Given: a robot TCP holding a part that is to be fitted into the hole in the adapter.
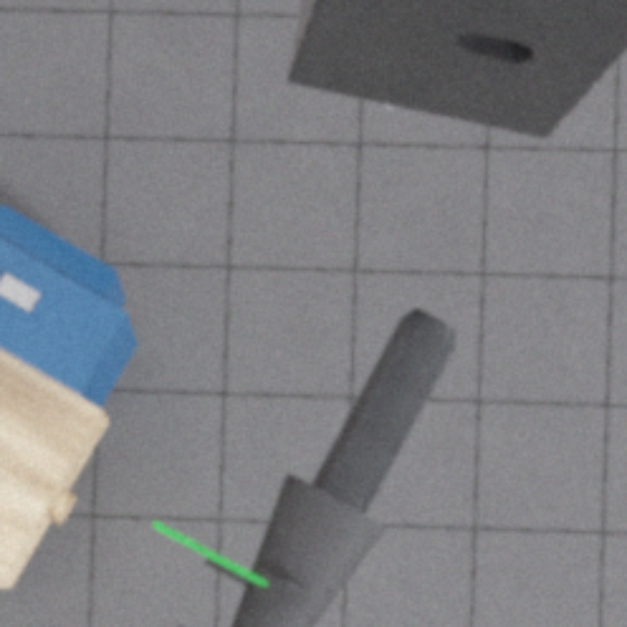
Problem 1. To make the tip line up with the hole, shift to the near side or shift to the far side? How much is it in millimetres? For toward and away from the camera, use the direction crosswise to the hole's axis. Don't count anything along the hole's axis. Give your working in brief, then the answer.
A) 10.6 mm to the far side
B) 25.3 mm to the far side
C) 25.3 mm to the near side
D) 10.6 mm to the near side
Tip at (435, 319), hole at (494, 48)
Gap along the axis ≈ 17.4 mm
Pushed straight in, it lands at (476, 103)
Its miss has a component of 56.9 px to the far side
Scale that way ≈ 5.39 px/mm
Offset = 56.9 / 5.39 = 10.6 mm
Answer: D

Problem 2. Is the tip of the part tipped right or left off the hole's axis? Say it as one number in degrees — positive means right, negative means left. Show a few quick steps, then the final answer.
Tip at (435, 319)
20 mm back along its center line: (312, 547)
If it were straight, that would be at (387, 572)
The difference has a component of 79.2 px left
At about 12.98 px/mm, that's 79.2 / 12.98 = 6.1 mm
Its rear end leans asin(6.1 / 20) = 18° that way, so its tip points right
Answer: +18

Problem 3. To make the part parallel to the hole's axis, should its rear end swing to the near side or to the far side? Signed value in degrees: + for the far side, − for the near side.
-3

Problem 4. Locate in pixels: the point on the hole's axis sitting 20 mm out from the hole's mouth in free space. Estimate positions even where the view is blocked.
(443, 320)

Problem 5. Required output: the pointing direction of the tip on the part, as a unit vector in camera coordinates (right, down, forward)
[0.47, -0.88, -0.04]
